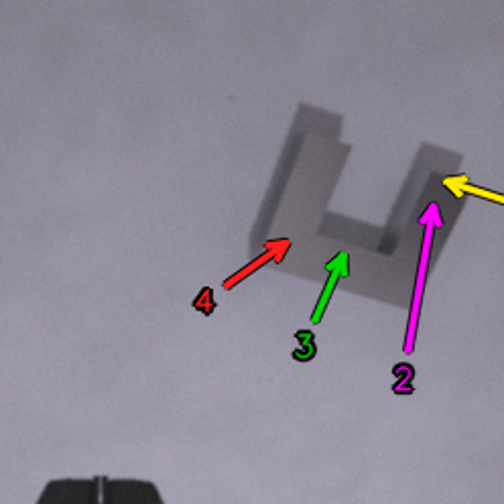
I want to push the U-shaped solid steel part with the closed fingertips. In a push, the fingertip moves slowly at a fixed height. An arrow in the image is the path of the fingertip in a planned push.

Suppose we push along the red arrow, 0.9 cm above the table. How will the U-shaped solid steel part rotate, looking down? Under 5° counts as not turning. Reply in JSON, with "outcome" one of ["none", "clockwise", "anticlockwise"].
{"outcome": "clockwise"}
